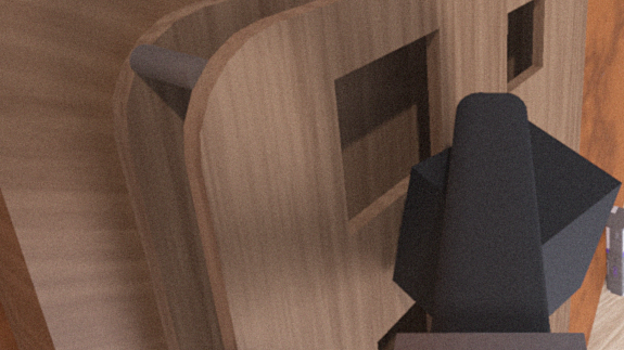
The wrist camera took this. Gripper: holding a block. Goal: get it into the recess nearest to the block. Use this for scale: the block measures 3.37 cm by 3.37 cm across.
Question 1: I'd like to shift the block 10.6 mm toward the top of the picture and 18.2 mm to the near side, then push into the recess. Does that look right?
No. Swing the block's rear end 18° toward the top of the picture, pivoting on its leading end. Then make that move, and guide it straight in.
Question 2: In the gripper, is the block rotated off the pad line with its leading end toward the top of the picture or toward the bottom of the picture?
Up
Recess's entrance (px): (397, 126)
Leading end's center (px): (455, 194)
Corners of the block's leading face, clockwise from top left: (411, 166), (516, 112), (489, 215), (392, 279)
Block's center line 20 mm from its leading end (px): (520, 246)
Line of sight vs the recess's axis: 56°
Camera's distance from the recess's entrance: 14.2 cm
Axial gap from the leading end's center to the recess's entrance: 9.0 mm
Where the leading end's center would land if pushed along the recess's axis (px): (423, 184)
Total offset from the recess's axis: 21.1 mm
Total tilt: 18°
